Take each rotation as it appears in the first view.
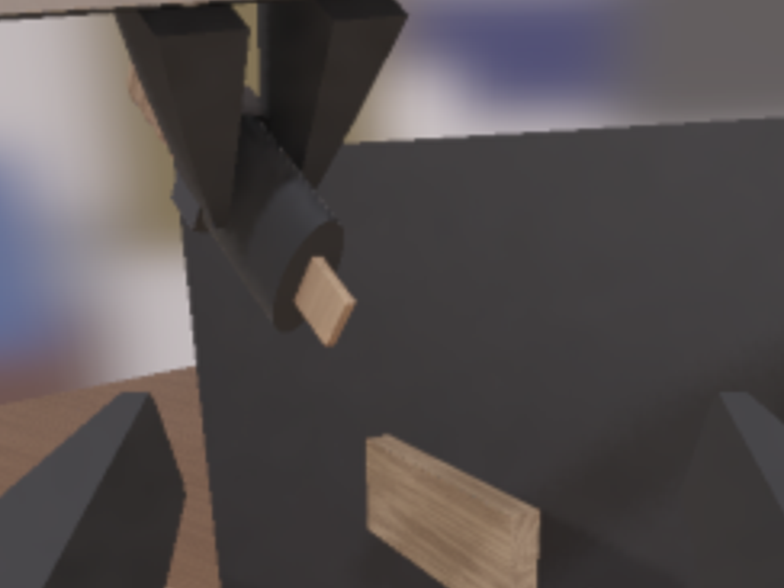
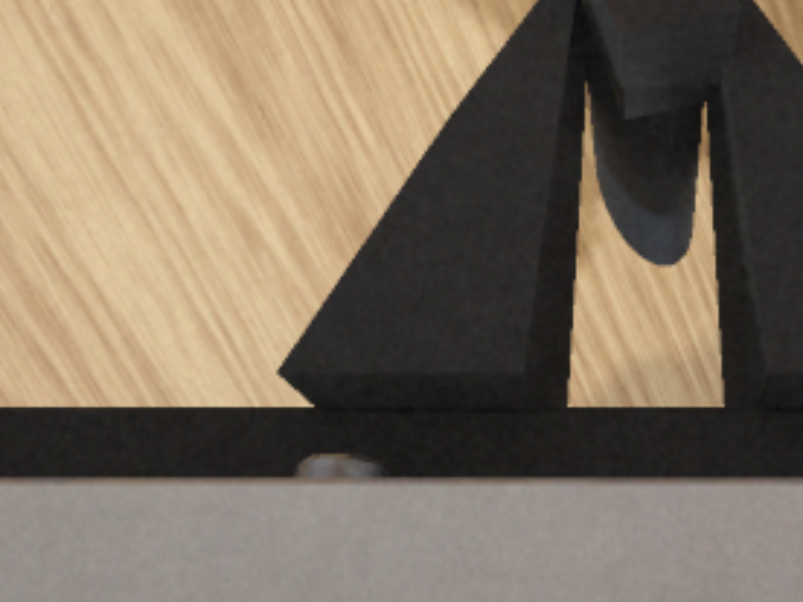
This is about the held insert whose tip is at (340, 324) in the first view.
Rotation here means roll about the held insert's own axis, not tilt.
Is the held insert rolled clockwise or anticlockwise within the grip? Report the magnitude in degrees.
Clockwise, 16 degrees

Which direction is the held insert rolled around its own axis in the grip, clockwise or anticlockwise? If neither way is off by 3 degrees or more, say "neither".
Clockwise

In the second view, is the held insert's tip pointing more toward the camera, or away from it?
Away
